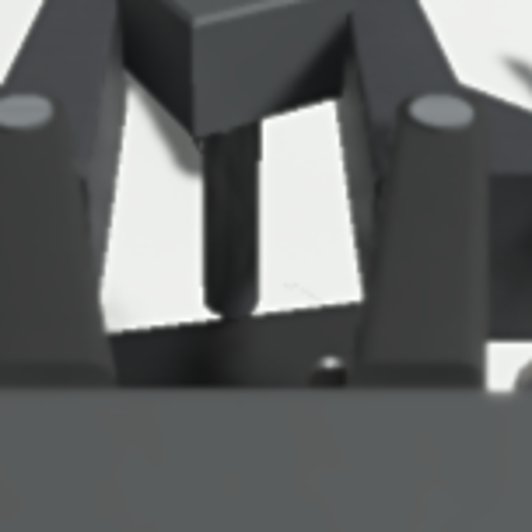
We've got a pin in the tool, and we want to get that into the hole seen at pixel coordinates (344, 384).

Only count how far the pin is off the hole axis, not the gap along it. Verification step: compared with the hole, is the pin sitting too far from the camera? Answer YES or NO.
YES
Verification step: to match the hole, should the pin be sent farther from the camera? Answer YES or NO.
NO
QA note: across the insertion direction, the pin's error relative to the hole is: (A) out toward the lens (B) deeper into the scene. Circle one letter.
B
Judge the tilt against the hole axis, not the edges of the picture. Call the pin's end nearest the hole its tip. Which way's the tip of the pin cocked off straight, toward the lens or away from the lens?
Away
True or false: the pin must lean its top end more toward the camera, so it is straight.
False
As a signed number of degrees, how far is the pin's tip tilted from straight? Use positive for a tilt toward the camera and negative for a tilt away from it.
-4.1°
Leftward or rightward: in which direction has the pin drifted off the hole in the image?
Leftward
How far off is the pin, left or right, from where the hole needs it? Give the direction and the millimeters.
12.9 mm left
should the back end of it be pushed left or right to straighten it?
right
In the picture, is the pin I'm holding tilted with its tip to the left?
No
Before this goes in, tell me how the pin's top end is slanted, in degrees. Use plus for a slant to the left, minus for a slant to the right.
+9.8°
